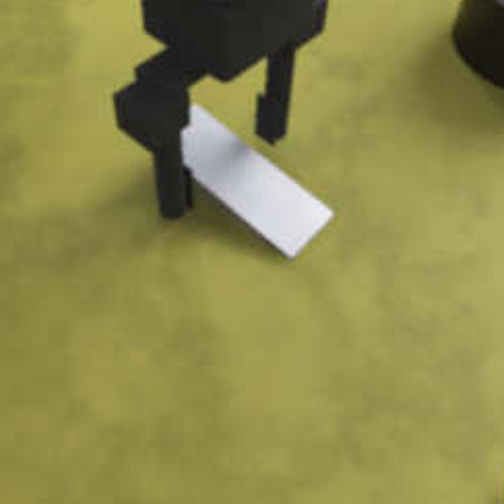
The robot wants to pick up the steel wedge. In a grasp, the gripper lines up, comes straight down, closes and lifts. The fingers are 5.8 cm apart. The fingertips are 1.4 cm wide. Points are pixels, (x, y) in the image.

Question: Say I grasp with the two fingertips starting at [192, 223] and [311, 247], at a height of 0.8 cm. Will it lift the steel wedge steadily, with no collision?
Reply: No
